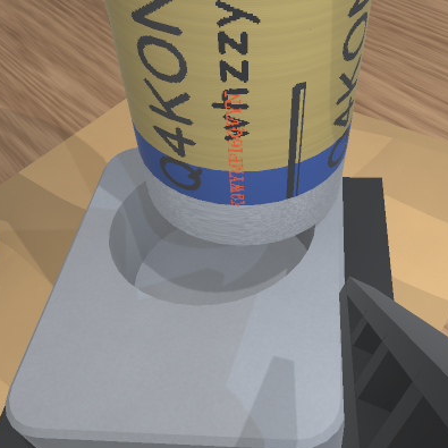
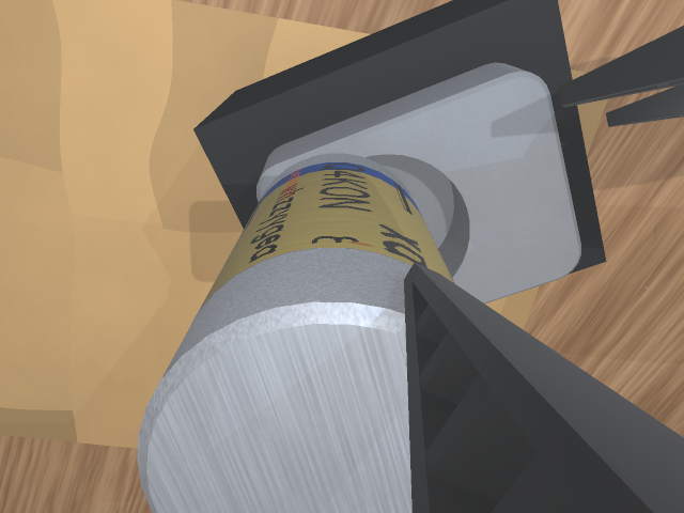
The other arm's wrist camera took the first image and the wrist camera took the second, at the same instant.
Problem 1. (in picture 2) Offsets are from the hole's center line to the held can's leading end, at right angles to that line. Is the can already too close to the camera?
Yes

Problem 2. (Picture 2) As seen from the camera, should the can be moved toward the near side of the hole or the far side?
far

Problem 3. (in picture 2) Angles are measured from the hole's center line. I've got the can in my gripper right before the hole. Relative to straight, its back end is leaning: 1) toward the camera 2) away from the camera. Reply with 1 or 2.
1

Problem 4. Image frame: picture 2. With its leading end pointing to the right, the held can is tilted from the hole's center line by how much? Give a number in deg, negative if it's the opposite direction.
1

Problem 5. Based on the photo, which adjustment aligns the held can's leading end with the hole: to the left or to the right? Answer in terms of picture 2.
right

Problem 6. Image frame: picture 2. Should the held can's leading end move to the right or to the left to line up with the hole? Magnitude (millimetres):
16 mm right

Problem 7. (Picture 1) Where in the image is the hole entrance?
(212, 221)

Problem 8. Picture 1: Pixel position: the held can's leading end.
(245, 178)

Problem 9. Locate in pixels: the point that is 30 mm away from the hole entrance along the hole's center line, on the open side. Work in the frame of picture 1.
(193, 130)

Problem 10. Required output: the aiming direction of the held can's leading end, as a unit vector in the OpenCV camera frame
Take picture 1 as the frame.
[-0.03, 0.62, 0.78]

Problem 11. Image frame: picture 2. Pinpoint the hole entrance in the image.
(385, 238)

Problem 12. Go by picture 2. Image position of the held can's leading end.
(337, 236)

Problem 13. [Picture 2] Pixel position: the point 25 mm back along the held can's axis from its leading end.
(336, 264)

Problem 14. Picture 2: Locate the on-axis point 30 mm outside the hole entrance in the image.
(394, 279)

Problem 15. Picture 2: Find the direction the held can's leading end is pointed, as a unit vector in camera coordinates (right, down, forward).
[0.00, -0.36, 0.93]

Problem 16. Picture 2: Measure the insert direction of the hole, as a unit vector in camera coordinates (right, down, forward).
[-0.02, -0.43, 0.90]

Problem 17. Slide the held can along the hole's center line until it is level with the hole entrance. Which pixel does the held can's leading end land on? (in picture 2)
(337, 232)

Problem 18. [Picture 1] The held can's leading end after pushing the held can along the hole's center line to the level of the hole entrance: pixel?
(246, 187)

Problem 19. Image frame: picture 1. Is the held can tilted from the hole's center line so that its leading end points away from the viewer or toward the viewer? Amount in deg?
2 deg away

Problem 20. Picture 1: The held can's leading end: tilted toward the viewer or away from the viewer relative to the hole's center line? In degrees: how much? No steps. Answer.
2 deg away

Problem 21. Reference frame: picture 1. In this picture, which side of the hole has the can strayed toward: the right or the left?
It has strayed toward the right.

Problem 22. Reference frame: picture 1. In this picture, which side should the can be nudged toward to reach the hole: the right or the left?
It should be nudged toward the left.
